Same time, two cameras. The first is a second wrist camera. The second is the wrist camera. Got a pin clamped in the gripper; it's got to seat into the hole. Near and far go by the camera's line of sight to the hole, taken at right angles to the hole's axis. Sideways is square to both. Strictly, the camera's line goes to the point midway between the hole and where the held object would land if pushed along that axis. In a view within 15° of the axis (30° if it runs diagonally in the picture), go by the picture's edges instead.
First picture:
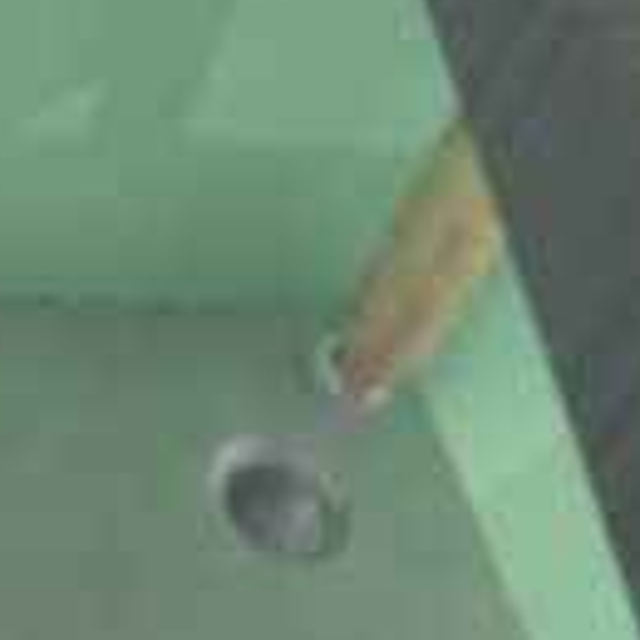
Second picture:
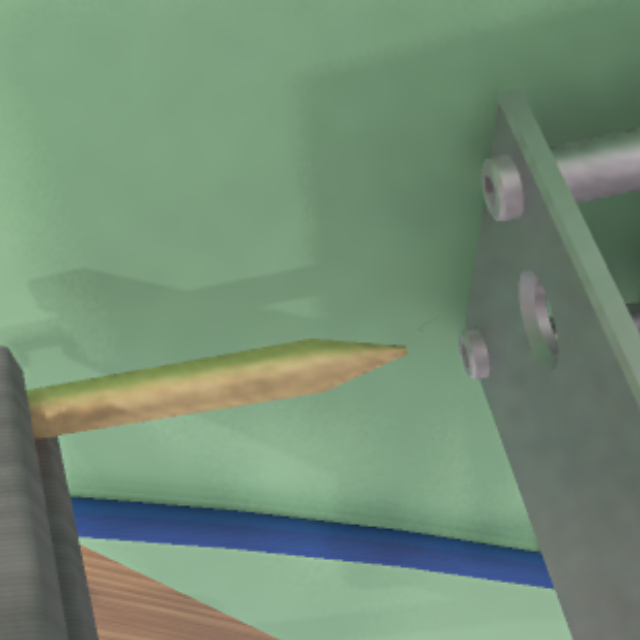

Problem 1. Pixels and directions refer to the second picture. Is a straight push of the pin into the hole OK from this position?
Yes. It's lined up and straight, so guide it straight in.
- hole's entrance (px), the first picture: [280, 497]
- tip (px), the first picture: [343, 406]
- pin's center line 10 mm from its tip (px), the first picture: [405, 298]
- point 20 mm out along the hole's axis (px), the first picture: [396, 294]
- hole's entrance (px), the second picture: [537, 320]
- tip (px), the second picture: [406, 350]
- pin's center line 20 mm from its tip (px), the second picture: [177, 389]
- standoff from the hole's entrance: 10.5 mm
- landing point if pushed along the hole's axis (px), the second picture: [540, 327]
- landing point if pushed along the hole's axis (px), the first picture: [285, 507]
